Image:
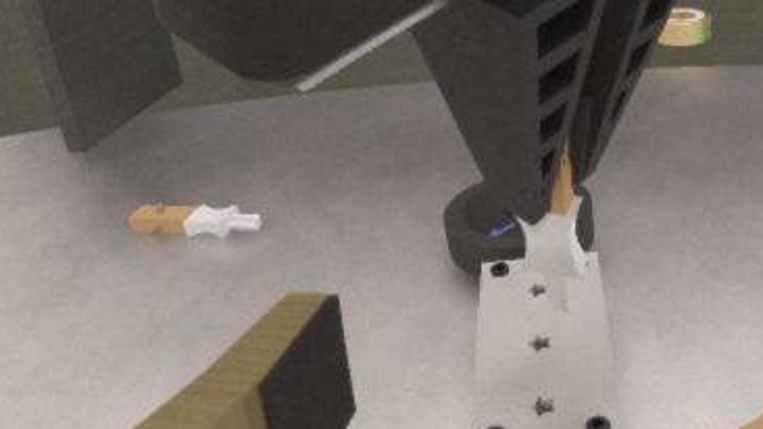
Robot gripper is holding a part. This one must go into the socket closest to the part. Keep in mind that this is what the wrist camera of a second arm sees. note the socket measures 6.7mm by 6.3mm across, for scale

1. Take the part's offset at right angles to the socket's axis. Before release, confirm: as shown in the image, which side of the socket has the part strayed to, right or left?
Right
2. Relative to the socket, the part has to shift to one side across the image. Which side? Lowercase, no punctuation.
left
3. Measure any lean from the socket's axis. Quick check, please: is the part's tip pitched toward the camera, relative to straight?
No
